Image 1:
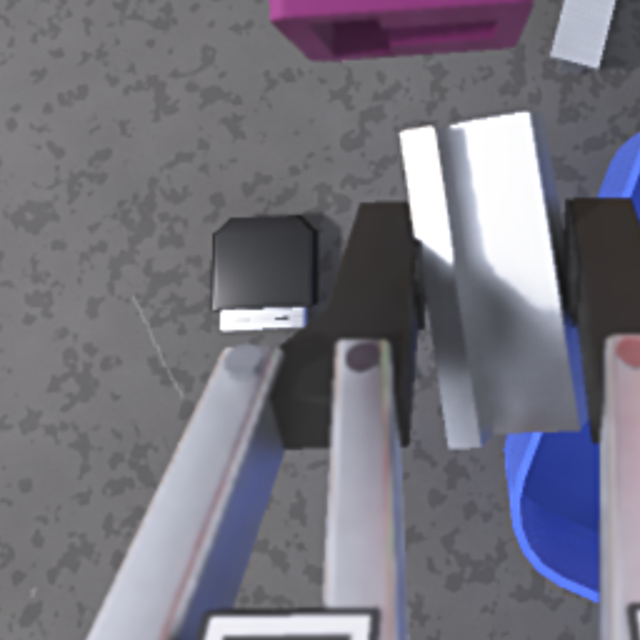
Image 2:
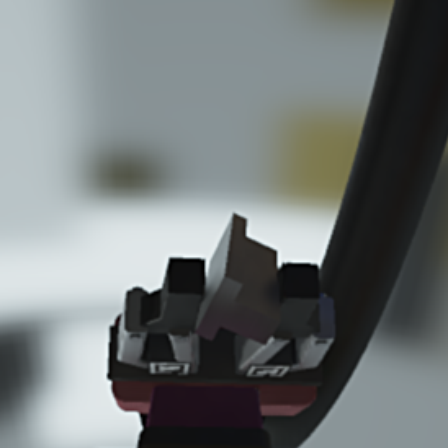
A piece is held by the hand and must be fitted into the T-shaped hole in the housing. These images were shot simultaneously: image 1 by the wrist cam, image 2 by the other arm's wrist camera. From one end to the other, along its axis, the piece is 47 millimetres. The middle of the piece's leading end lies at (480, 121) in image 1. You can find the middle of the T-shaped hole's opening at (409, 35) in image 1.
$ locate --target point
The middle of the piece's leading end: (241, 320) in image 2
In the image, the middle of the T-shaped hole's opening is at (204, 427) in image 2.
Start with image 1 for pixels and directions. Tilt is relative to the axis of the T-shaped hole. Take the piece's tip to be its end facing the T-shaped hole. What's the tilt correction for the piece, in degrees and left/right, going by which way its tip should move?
5° right

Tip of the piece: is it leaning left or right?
Left.

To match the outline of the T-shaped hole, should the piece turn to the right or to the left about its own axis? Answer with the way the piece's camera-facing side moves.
Right

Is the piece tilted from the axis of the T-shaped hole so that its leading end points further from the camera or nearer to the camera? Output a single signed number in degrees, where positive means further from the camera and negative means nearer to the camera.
-2

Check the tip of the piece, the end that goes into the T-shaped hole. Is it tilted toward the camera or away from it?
Toward the camera

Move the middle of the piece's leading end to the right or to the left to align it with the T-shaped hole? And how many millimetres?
Left, 9.0 mm

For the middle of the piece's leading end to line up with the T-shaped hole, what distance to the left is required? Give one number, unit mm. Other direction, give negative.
9.0

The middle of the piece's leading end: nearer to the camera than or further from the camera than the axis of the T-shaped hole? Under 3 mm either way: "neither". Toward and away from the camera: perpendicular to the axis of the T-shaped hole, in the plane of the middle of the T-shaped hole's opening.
Further
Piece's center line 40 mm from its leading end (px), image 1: (520, 374)
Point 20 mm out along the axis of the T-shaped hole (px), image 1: (420, 197)
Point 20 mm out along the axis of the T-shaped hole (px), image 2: (205, 386)
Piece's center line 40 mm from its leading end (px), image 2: (245, 258)
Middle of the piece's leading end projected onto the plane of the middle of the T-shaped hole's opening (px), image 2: (242, 336)
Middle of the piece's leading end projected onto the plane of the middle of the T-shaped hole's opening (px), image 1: (475, 67)
